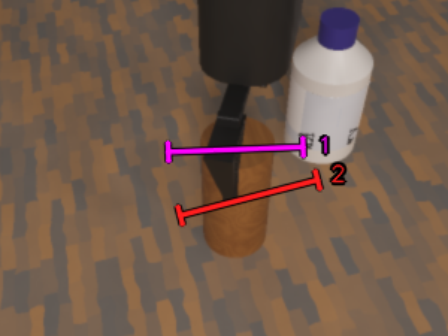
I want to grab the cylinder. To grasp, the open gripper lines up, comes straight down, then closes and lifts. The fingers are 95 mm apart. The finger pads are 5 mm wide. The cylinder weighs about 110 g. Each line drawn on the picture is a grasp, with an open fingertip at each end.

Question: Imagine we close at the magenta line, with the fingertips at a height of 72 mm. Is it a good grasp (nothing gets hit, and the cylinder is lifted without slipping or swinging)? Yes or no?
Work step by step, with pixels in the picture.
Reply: Open fingertips: [168, 152] and [303, 147]
Way in: clear.
The fingers overlap it by 27 mm from their tips.
They meet a corner or a slope.
That's too steep for friction to hold.
Answer: No
